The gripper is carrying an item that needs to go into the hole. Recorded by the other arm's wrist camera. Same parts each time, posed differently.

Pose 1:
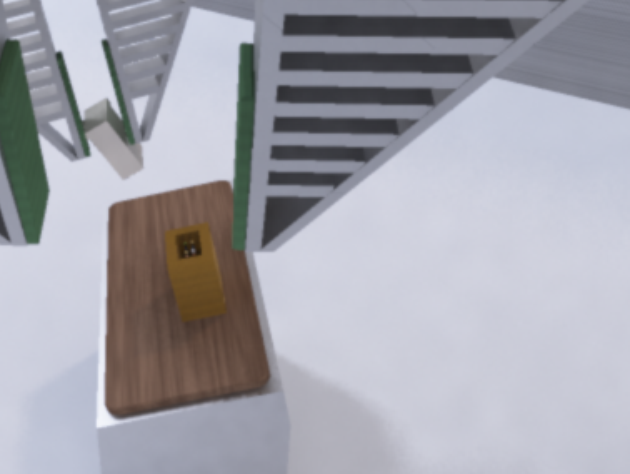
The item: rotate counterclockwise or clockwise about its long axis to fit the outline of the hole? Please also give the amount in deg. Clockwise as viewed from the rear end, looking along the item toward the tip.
0°
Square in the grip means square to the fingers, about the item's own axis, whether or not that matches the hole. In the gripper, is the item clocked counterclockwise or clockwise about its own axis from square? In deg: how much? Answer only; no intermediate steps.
Clockwise, 8°
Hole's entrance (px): (188,244)
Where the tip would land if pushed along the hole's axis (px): (158,250)

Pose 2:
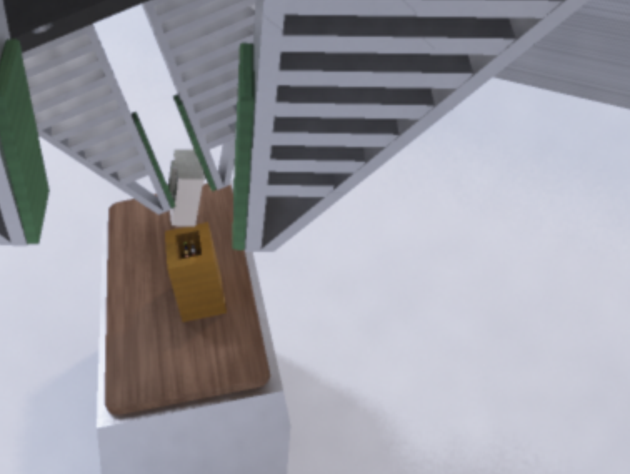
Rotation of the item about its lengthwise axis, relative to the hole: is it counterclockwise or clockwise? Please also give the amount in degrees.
Counterclockwise, 1°
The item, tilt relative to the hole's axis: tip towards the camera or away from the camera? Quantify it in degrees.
Away, 9°
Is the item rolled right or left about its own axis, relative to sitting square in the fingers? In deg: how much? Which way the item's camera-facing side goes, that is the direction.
Left, 11°
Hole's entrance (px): (188,244)
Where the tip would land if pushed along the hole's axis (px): (188,239)

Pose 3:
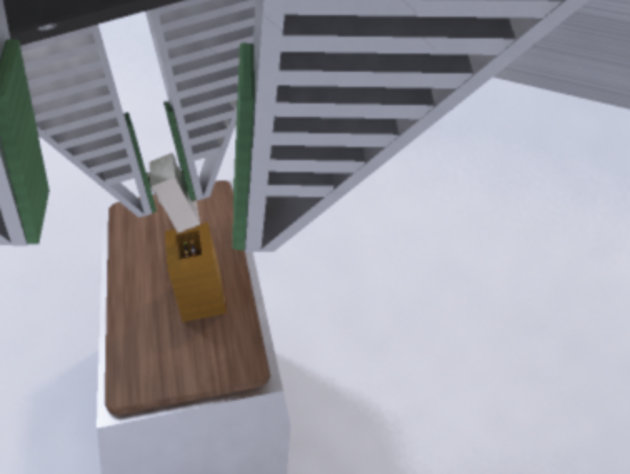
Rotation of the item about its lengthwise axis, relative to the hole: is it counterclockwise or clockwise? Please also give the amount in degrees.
0°
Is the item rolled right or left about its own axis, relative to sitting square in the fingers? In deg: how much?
Left, 8°
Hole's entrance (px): (188,244)
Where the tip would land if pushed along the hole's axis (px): (194,242)
